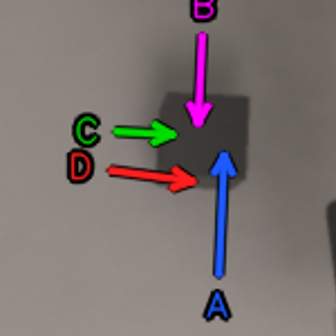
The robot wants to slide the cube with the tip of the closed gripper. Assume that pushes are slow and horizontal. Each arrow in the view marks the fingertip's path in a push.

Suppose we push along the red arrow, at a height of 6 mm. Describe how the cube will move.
It slides, and turns counterclockwise by about 25° (seen from above).
